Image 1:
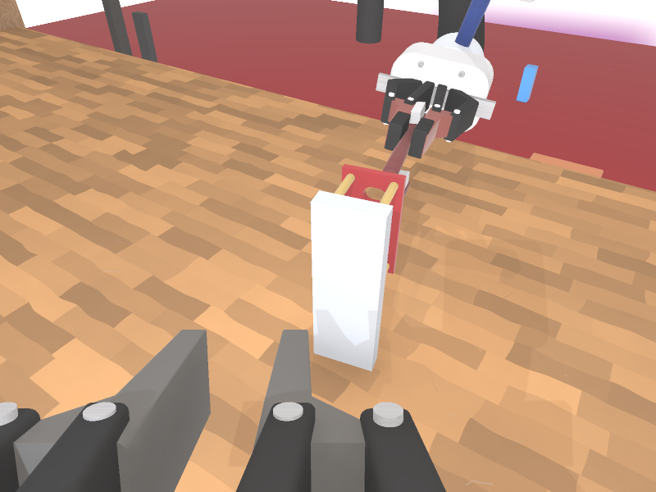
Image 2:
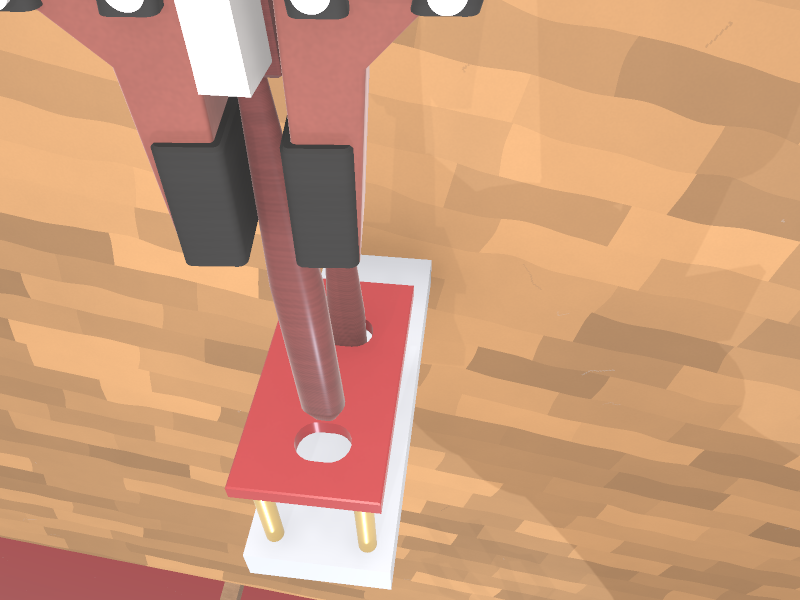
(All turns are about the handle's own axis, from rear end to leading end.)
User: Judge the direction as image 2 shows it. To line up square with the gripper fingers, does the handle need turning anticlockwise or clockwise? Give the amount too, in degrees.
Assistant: Anticlockwise, 9°

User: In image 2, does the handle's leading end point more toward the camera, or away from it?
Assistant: Away

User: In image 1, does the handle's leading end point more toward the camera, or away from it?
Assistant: Toward

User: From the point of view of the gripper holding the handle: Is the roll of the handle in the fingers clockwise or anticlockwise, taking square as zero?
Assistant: Clockwise

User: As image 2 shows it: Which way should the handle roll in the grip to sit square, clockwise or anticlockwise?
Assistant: Anticlockwise

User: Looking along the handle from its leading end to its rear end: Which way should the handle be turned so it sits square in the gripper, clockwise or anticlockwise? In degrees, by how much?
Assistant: Clockwise, 9°
